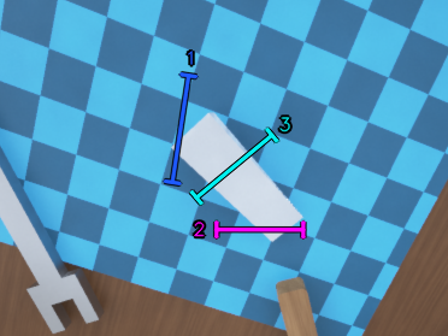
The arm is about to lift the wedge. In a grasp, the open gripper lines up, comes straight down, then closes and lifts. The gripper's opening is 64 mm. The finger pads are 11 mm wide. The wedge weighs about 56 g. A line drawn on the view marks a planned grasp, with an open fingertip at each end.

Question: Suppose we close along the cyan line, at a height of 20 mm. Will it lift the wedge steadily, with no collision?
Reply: Yes.
